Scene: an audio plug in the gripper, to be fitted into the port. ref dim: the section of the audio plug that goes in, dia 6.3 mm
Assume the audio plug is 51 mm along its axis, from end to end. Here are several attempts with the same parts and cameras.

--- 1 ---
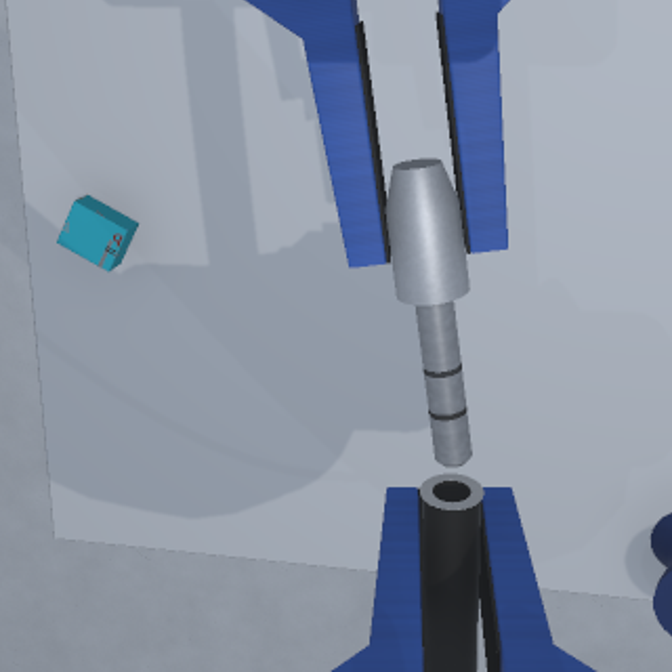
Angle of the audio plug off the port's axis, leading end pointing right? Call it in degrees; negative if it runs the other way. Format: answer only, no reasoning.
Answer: 7

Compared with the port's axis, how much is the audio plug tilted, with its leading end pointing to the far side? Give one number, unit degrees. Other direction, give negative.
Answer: -1

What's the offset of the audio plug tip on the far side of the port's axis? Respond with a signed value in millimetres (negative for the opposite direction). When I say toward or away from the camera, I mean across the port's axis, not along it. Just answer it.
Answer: -3.8

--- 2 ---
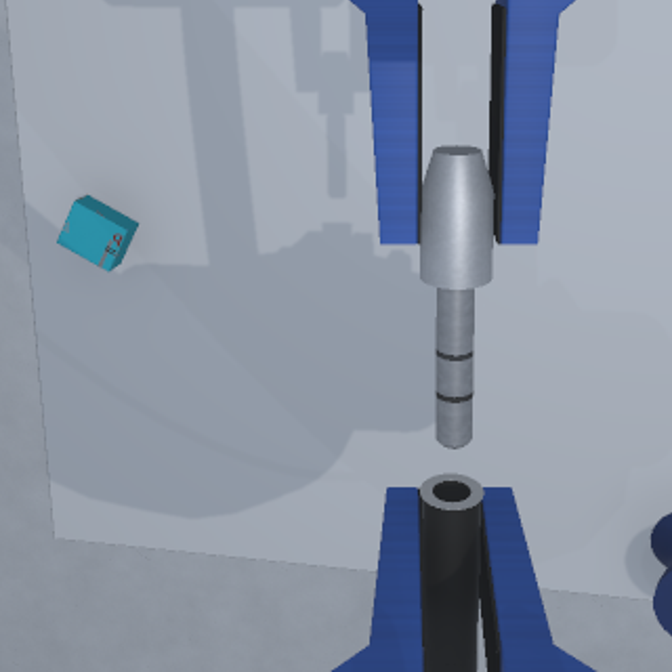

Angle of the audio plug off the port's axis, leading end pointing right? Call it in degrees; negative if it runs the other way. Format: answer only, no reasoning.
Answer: 0

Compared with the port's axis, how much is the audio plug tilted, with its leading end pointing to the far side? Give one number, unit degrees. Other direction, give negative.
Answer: 0

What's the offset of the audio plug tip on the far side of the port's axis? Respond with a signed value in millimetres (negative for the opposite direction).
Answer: 0.0

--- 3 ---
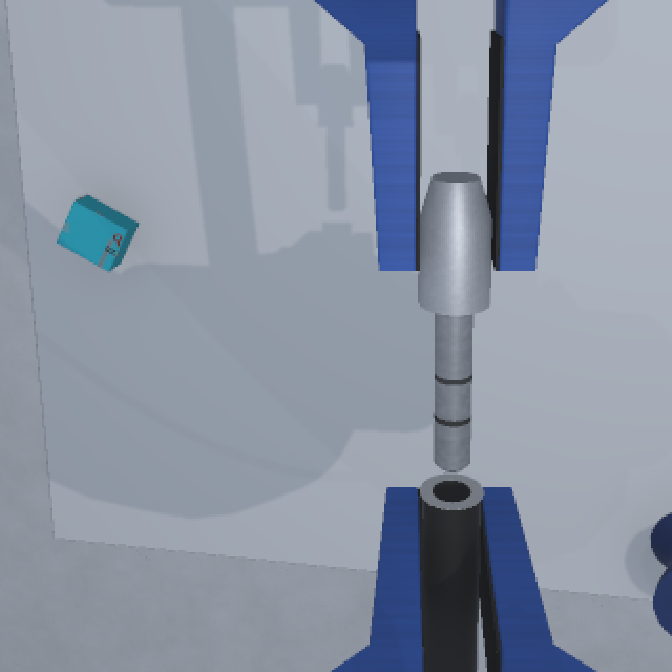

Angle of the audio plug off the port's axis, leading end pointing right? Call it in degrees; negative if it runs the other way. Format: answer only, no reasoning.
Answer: 0

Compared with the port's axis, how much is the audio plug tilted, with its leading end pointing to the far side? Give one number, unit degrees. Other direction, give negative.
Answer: 0

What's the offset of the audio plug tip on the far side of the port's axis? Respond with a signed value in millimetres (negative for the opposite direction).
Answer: 0.0

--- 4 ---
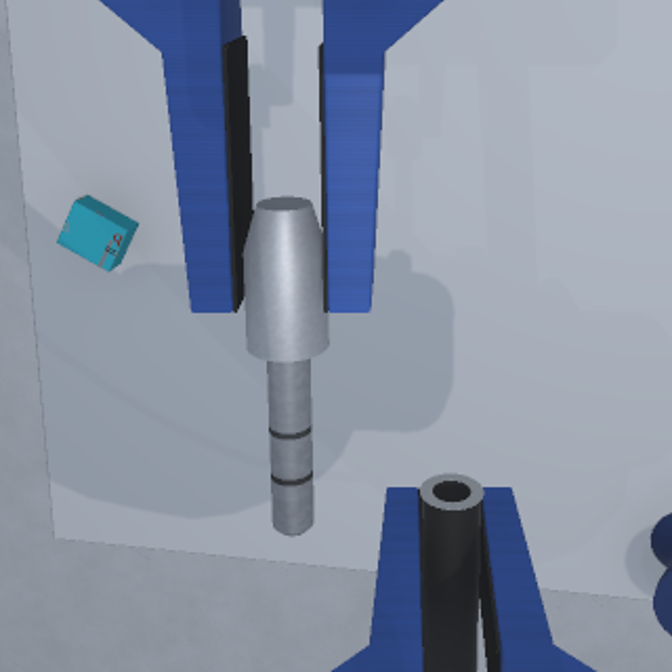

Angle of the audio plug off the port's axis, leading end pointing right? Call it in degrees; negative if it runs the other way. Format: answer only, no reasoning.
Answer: 0

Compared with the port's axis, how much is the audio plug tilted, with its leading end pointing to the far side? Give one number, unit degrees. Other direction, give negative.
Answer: 0

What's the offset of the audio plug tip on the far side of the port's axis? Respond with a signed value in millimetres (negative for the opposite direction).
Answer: -17.8

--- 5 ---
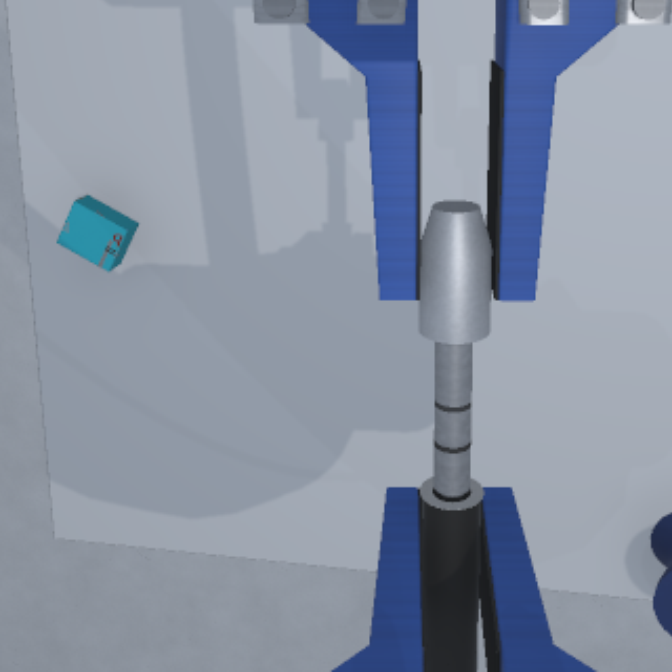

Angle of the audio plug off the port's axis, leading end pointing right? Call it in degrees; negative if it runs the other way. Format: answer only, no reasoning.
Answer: 0

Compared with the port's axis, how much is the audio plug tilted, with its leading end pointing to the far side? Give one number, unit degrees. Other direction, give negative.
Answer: 0

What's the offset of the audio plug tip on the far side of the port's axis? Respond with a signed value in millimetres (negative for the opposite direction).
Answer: 0.0

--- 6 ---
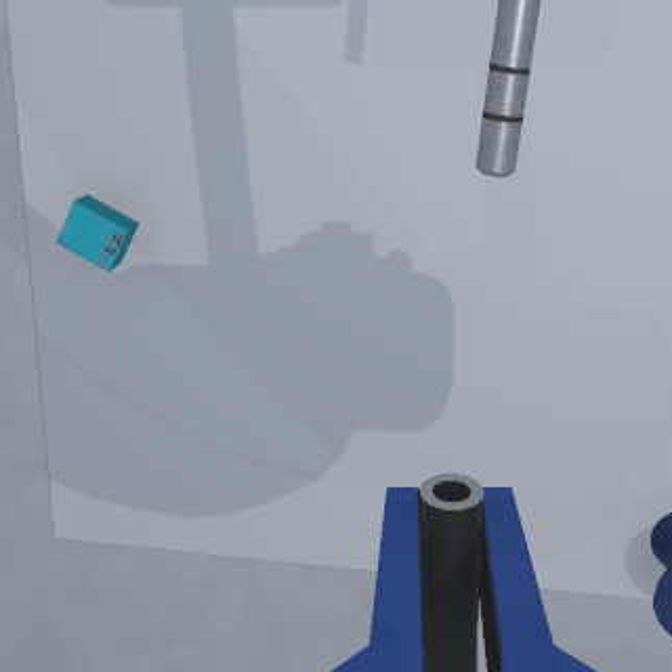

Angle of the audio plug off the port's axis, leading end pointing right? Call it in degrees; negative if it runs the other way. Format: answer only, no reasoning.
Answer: -7
